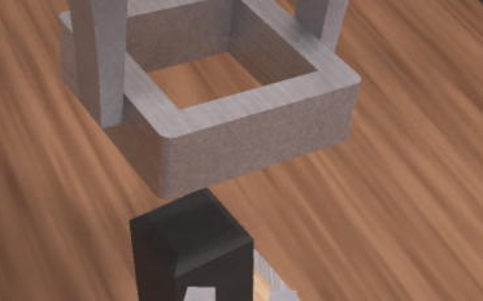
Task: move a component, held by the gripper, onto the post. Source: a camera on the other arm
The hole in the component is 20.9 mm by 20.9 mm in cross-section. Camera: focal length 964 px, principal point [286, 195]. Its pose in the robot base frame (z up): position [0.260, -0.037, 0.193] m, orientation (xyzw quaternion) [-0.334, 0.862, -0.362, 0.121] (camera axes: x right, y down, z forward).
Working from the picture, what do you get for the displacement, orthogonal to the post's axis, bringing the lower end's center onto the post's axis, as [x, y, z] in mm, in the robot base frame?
[3.7, 0.1, 0.0]

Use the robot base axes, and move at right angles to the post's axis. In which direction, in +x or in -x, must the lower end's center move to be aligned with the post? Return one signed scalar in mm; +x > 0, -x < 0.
+3.7

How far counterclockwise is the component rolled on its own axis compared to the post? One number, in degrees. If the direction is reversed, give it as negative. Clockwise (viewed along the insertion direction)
-0.9

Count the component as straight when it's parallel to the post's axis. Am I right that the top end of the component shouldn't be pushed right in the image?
Yes

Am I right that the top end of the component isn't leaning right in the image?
No

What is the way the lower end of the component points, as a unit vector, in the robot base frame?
[0.03, 0.12, -0.99]

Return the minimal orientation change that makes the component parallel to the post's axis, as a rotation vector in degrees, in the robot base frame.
[-7, 2, 0]

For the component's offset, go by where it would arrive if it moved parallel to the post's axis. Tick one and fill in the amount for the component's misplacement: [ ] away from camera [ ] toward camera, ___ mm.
Toward camera, 2.6 mm

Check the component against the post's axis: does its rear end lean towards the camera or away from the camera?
away

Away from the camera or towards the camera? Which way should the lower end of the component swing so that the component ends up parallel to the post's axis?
away

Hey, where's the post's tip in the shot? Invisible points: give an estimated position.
[190, 221]

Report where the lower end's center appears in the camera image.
[203, 107]

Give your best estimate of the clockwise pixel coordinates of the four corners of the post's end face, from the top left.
[145, 214], [201, 188], [236, 228], [178, 255]

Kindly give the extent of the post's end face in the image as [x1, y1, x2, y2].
[145, 188, 236, 255]

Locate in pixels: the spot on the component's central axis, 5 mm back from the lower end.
[206, 77]

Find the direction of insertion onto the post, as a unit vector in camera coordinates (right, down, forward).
[-0.03, 0.71, 0.71]

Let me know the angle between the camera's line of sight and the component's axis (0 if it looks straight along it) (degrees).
53.7

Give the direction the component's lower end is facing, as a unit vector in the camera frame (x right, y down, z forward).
[-0.13, 0.75, 0.65]

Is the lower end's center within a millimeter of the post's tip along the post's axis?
no

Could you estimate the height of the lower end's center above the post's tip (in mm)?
25.5

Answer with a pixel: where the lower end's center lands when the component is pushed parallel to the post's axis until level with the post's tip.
[207, 232]

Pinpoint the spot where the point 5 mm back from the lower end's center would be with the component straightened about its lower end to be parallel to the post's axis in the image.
[202, 79]
